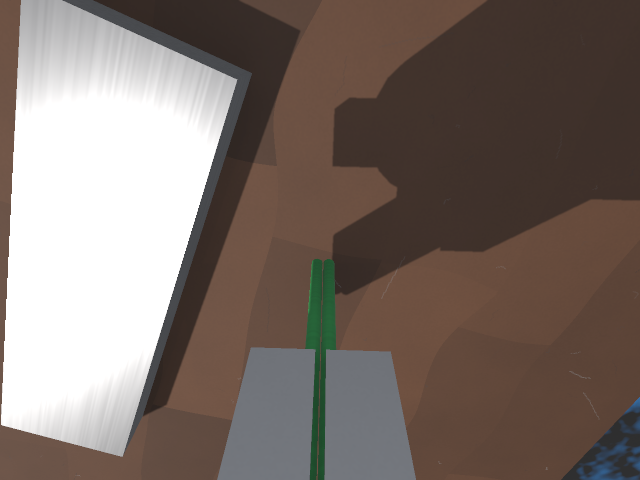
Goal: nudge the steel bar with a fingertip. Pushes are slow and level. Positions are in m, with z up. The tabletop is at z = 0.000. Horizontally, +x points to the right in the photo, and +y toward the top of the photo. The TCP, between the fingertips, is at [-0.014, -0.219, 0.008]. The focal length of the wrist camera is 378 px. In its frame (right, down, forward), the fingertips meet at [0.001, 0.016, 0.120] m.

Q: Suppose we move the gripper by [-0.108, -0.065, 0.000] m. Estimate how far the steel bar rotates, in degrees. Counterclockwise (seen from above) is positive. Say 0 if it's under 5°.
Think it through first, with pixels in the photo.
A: The push goes from [322, 290] to [55, 419].
In the photo, it goes mostly left.
The center of mass is at [104, 279].
The push's line passes below the center of mass.
Pushing left, below the center of mass, turns it clockwise.
Answer: -20
